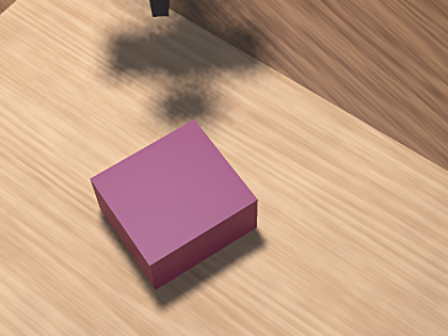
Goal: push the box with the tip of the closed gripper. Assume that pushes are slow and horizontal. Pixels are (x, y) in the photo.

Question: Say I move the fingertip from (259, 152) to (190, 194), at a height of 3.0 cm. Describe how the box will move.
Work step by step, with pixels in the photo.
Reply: In the photo, it goes mostly left.
The center of mass is at (175, 203).
The push's line passes through the center of mass.
Pushing left, through the center of mass, slides it with almost no turn.
Answer: It slides along with almost no turn.
